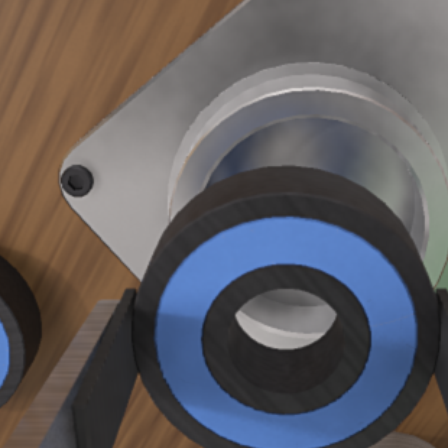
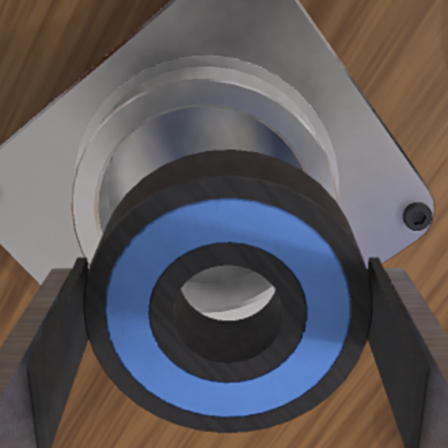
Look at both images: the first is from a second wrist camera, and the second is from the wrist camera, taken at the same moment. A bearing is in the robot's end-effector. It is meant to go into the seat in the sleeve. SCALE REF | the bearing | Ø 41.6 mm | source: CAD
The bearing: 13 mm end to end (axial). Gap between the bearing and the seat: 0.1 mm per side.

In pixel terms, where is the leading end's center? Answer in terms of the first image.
(285, 302)

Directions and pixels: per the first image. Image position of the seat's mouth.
(311, 233)

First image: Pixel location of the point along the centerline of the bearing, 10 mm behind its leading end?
(286, 332)

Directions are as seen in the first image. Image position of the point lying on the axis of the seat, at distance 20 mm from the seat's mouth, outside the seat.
(314, 275)

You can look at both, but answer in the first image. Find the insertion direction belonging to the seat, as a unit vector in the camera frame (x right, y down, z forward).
[0.00, -0.42, 0.91]

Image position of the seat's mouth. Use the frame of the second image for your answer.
(204, 214)

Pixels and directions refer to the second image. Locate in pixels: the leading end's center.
(228, 276)

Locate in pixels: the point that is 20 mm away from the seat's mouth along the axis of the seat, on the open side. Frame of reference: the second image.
(201, 254)

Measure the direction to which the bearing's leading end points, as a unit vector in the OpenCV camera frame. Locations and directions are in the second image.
[0.00, -0.42, 0.91]

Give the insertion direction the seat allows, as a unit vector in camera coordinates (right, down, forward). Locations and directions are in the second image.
[0.00, -0.41, 0.91]

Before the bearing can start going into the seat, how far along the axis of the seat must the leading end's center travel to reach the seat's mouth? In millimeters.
30 mm

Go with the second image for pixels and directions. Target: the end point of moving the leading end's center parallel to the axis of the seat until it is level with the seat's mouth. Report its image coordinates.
(228, 213)

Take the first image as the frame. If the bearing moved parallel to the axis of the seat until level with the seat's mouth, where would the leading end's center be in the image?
(286, 234)

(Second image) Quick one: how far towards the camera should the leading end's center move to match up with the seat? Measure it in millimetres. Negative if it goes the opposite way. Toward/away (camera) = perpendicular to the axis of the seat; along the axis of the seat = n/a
0
